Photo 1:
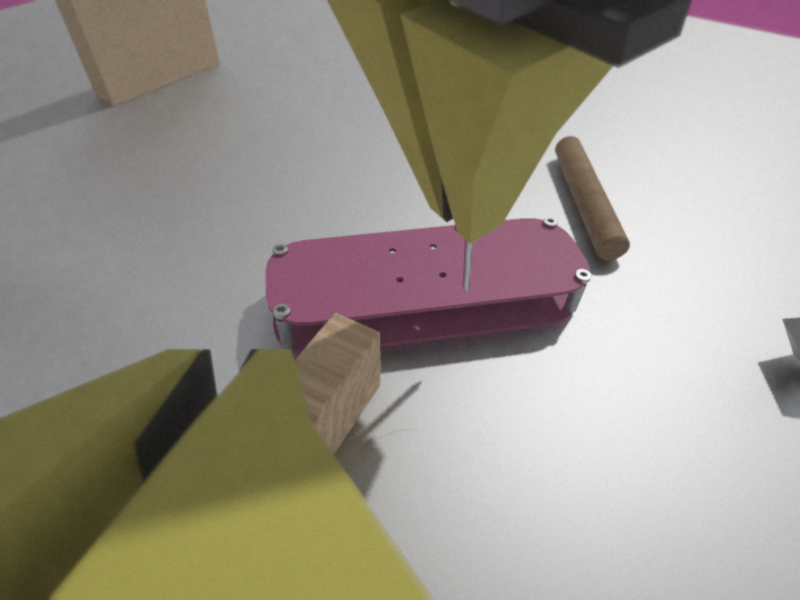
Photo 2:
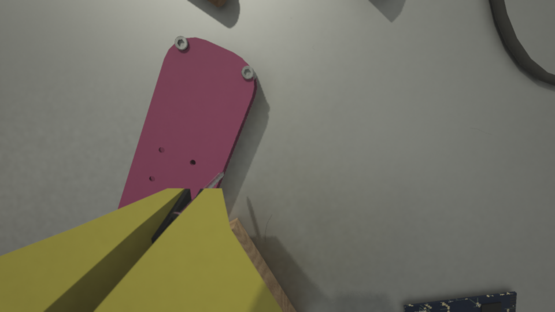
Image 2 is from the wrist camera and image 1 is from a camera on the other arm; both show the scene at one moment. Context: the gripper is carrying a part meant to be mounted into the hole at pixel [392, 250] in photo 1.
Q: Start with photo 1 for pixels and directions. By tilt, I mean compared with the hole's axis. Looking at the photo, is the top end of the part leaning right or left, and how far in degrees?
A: Left, 4°
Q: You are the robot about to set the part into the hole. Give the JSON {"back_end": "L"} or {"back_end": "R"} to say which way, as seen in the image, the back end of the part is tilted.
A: {"back_end": "L"}
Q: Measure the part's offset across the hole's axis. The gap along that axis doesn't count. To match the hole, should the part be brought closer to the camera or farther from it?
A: Farther
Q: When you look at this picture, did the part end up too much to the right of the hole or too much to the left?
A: right
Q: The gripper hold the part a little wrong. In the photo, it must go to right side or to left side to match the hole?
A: Left side
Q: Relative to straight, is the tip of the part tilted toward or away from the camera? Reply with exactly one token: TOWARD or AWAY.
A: TOWARD
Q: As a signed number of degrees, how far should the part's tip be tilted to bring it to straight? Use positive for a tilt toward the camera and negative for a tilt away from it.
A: -3°
